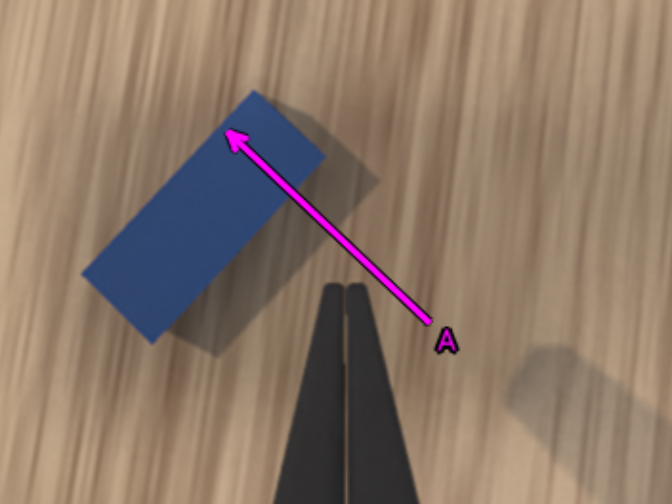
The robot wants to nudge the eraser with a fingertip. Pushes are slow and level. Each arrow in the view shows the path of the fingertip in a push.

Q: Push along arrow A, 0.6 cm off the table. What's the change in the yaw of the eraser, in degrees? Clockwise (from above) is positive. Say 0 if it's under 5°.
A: -41
